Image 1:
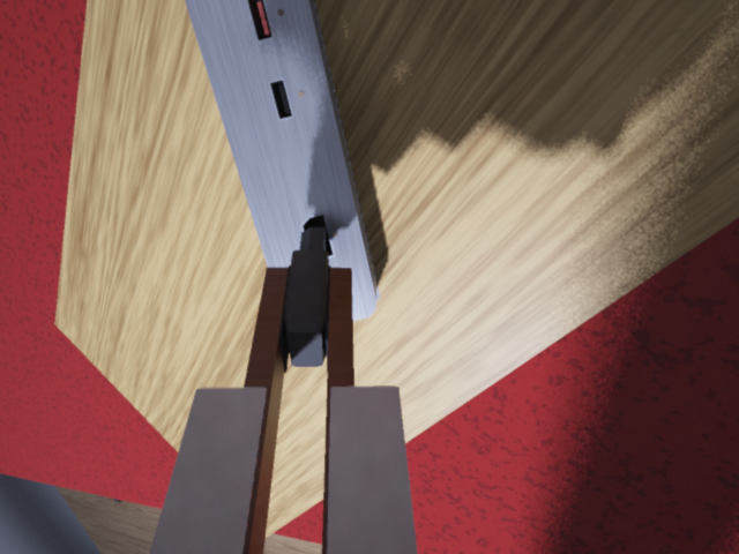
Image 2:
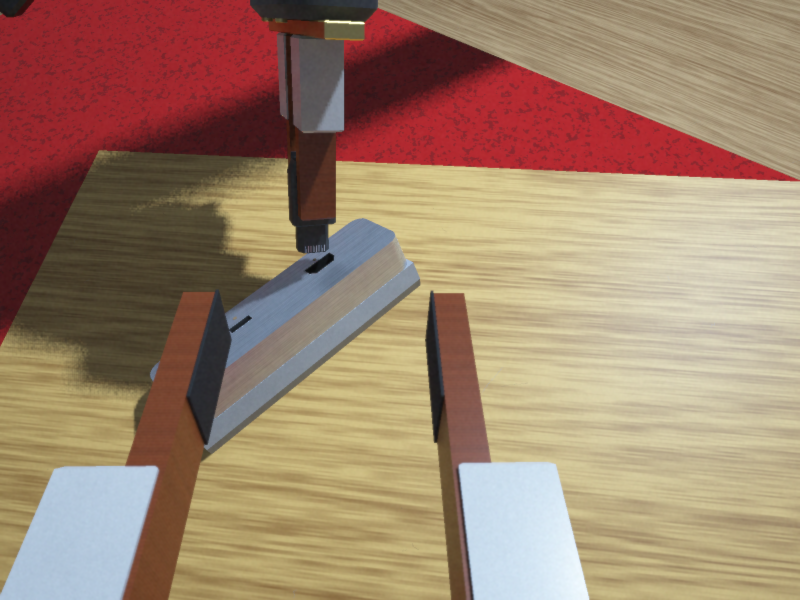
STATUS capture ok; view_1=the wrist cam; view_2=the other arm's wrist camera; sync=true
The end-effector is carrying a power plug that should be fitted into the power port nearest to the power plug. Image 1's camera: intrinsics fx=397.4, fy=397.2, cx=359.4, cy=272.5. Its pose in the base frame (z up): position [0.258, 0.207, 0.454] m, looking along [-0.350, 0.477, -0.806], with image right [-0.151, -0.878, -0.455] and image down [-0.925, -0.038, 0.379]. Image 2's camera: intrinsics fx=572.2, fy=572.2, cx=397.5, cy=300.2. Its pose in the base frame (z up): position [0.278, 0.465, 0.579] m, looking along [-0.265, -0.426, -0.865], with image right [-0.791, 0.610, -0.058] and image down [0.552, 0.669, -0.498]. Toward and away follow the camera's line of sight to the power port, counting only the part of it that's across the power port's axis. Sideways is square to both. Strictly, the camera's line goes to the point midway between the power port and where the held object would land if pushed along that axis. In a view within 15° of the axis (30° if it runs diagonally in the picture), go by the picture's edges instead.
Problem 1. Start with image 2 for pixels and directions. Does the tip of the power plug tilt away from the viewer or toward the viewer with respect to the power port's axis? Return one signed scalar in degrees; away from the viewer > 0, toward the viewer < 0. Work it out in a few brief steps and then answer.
Tip at [313, 250]
10 mm back along its center line: [312, 231]
If it were straight, that would be at [304, 234]
The difference has a component of 0.9 px away from the viewer
At about 0.92 px/mm, that's 0.9 / 0.92 = 1.0 mm
Its back end leans asin(1.0 / 10) = 6° that way, so its tip points toward the viewer
So: -6
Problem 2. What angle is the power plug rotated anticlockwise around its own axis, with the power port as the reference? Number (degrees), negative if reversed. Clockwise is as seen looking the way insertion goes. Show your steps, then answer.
Across its tip, its midline runs from [297, 251] to [328, 248]
Matched to the power port, that would run from [299, 252] to [326, 247]
So it's rolled about 15° clockwise
So: -15
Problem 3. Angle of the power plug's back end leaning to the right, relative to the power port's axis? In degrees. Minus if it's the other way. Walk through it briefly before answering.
Tip at [313, 250]
10 mm back along its center line: [312, 231]
If it were straight, that would be at [304, 234]
The difference has a component of 8.5 px to the right
At about 1.96 px/mm, that's 8.5 / 1.96 = 4.3 mm
Its back end leans asin(4.3 / 10) = 25° that way, so its tip points to the left
So: 25
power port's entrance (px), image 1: [317, 237]
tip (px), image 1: [313, 243]
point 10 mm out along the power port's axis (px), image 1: [313, 244]
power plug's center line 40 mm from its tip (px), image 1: [307, 330]
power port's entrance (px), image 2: [321, 264]
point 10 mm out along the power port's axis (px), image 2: [313, 249]
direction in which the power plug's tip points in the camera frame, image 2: [-0.04, 0.90, 0.44]
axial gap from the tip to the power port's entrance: 9.7 mm
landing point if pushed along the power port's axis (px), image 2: [321, 264]
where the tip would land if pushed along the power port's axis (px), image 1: [317, 237]
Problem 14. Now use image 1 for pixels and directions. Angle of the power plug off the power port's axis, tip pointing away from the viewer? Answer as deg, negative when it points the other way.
-21
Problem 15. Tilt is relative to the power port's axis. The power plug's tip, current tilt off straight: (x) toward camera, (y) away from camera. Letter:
x
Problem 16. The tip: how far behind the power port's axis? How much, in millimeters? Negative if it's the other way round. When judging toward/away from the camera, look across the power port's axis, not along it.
-0.1
